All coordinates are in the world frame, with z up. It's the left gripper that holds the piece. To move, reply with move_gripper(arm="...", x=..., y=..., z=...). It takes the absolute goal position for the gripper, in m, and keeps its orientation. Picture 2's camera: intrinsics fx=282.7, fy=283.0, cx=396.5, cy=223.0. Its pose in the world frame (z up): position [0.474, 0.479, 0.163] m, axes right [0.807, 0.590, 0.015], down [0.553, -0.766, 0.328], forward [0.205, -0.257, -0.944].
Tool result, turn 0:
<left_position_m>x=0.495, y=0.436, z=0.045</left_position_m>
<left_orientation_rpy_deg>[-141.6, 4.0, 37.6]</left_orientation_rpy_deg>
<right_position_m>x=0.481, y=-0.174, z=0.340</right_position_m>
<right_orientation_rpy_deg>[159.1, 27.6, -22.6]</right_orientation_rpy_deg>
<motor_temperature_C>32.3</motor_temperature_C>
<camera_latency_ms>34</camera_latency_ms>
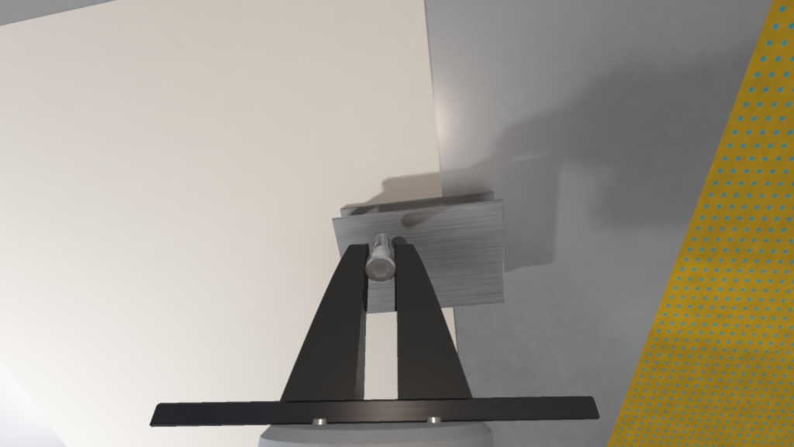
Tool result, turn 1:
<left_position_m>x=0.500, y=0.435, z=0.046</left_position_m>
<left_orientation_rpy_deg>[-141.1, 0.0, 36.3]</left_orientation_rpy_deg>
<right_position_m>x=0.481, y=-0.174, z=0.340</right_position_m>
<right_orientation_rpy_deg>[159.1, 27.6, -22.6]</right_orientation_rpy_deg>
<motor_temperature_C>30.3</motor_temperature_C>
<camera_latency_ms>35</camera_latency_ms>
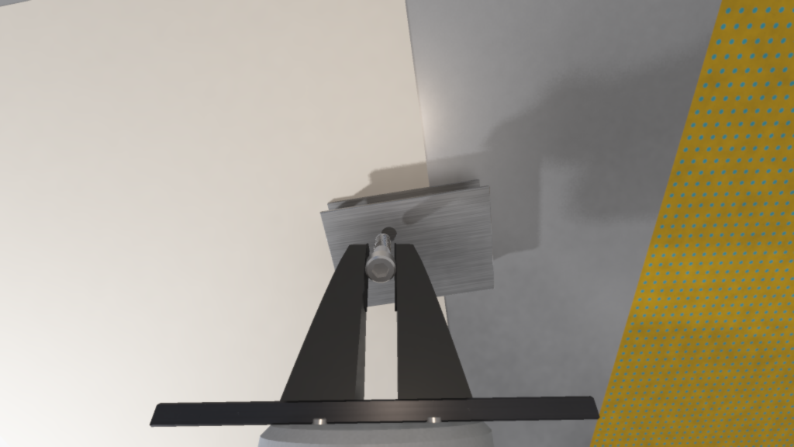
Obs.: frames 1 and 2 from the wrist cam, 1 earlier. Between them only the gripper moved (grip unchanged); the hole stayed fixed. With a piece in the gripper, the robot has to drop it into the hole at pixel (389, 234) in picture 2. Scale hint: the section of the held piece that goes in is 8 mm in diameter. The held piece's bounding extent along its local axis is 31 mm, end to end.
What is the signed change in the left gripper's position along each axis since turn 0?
x=0.005, y=-0.001, z=0.001

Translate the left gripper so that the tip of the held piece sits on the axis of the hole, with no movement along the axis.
move_gripper(arm="left", x=0.503, y=0.436, z=0.046)
